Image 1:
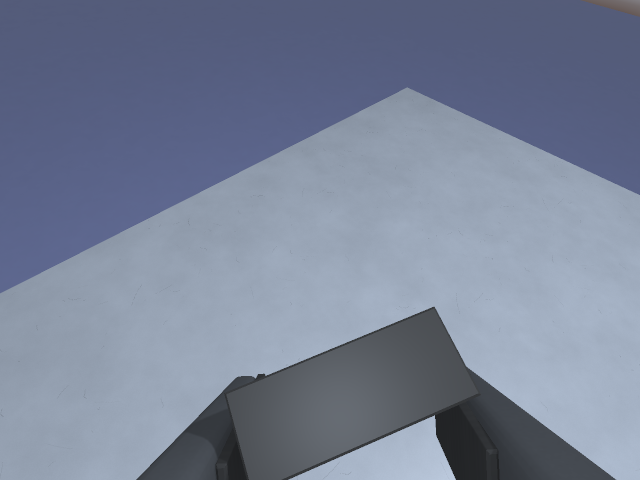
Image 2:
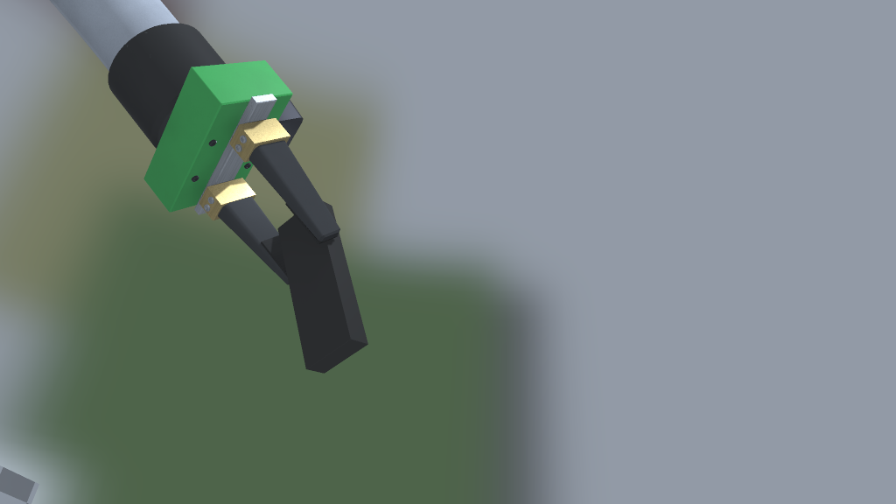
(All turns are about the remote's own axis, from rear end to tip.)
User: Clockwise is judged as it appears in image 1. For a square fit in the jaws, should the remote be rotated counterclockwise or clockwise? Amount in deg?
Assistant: 18° clockwise
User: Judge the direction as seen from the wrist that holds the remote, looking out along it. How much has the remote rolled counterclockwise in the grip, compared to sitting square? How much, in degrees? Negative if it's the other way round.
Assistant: 18
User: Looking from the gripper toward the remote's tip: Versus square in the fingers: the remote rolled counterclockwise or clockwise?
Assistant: Counterclockwise
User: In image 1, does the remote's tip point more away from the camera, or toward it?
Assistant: Away
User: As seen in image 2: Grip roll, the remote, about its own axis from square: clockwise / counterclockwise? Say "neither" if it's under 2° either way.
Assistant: Clockwise
